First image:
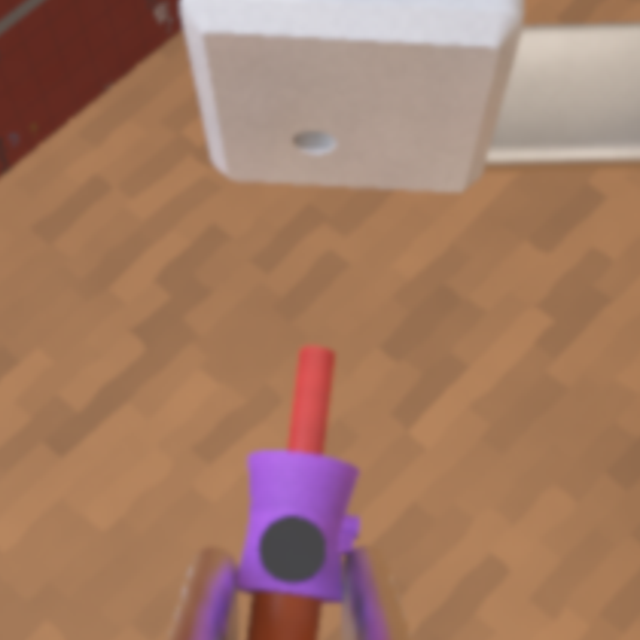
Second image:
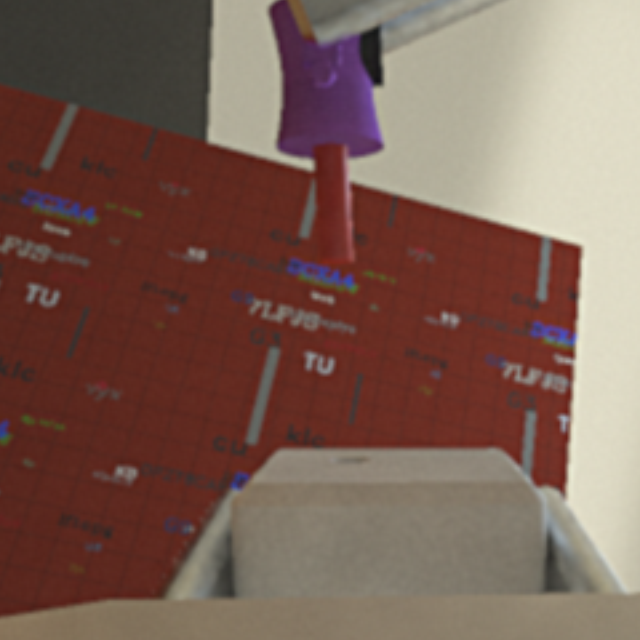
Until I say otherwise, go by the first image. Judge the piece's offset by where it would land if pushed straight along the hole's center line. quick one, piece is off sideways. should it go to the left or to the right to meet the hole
to the left
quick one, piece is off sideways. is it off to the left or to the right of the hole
to the right
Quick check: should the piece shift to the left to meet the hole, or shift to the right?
It should shift to the left.
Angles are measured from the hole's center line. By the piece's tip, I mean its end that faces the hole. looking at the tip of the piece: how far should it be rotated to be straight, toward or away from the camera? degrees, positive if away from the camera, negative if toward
+2°
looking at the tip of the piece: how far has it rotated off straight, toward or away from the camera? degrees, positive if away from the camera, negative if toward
-2°
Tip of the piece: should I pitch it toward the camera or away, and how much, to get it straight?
Away, 2°
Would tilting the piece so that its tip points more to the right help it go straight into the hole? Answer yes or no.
no
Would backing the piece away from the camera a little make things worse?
Yes
